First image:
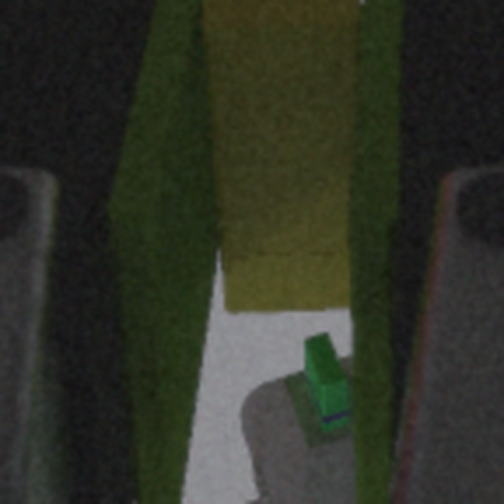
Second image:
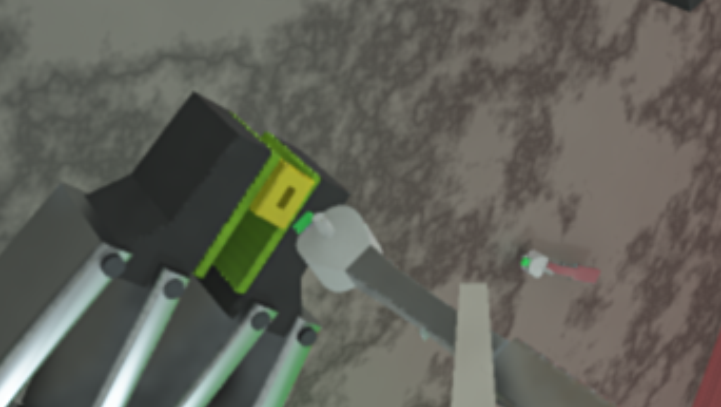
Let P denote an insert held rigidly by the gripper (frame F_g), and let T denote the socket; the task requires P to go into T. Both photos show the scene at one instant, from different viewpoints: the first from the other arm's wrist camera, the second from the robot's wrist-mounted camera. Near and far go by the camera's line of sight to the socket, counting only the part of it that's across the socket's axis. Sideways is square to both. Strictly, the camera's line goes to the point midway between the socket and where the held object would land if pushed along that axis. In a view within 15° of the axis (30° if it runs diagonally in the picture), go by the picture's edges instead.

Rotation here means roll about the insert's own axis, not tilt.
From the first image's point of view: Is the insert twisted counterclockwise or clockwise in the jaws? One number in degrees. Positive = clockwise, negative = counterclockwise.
+25
